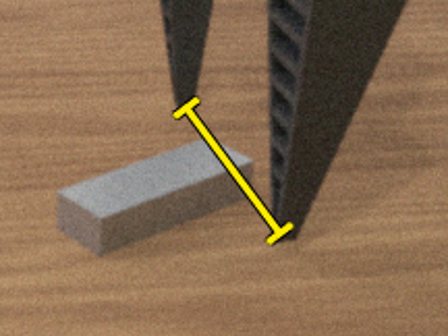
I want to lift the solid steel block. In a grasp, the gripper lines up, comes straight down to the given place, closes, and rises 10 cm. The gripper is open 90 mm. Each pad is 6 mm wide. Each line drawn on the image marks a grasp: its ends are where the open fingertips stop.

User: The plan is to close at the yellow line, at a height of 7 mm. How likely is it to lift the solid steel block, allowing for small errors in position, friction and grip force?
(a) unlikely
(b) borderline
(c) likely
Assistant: a
